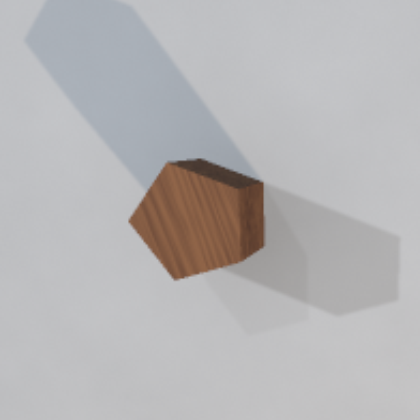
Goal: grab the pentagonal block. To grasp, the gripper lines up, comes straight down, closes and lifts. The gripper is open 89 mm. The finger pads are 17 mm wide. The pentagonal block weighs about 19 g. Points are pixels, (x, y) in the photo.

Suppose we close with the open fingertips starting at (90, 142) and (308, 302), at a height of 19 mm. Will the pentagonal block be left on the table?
No
